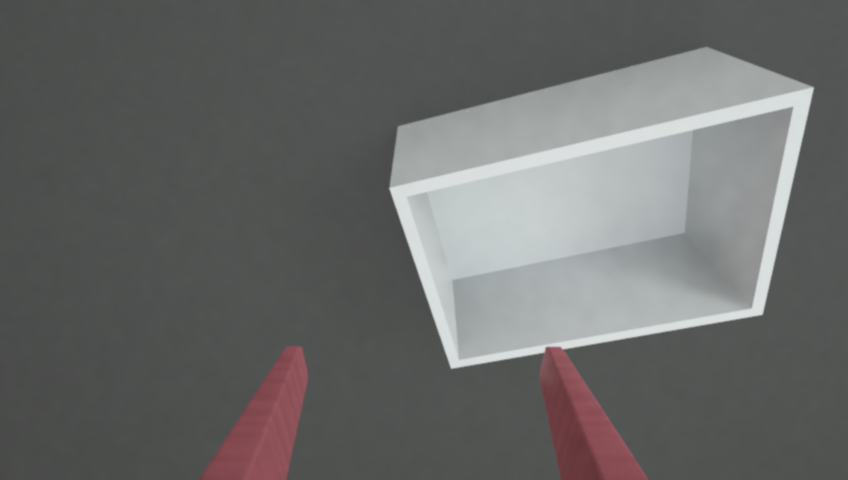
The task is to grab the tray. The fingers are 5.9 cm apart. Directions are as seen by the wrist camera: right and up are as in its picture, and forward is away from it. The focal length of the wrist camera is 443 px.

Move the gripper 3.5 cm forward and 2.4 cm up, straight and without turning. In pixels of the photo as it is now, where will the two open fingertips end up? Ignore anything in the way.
(333, 258) and (513, 258)

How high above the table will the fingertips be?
5.1 cm

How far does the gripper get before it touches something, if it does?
All the way
